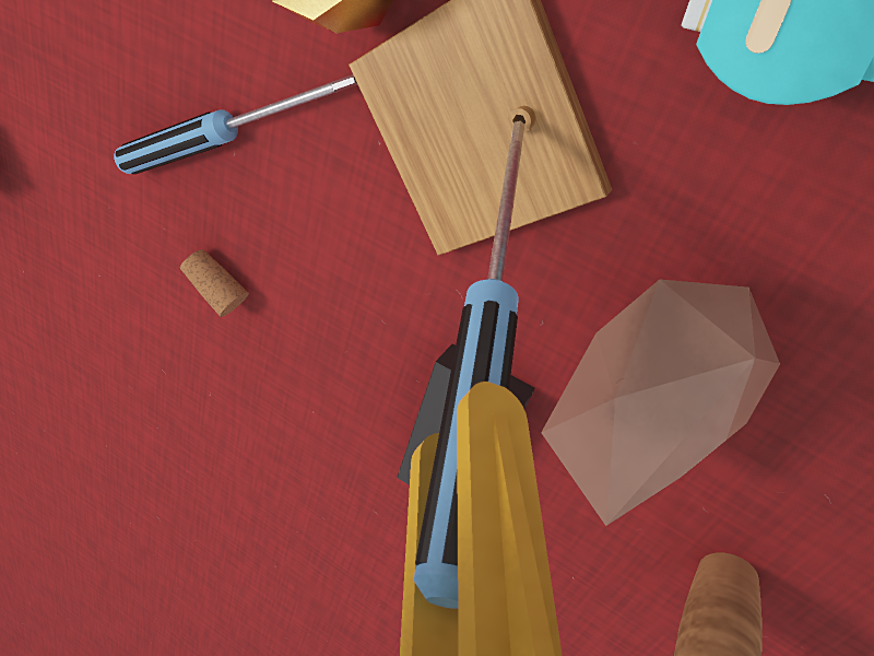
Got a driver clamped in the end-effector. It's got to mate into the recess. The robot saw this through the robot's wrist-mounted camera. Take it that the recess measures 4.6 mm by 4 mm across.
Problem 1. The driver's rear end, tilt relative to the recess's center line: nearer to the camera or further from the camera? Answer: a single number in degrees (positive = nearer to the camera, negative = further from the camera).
0

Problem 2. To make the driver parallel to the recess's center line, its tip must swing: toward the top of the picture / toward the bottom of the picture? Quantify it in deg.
Down, 28°

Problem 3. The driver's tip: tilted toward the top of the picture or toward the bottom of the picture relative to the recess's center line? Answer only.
Up

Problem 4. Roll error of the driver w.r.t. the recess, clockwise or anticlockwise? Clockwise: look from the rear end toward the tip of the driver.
Anticlockwise

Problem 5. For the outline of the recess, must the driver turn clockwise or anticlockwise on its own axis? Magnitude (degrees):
Clockwise, 14°

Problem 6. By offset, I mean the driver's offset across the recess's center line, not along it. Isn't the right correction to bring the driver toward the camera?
No
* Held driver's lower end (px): (518, 125)
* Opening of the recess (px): (519, 121)
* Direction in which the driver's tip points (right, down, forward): [0.17, -0.79, 0.59]
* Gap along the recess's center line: 3.4 mm
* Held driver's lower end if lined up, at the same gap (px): (515, 123)
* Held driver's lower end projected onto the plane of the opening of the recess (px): (522, 123)
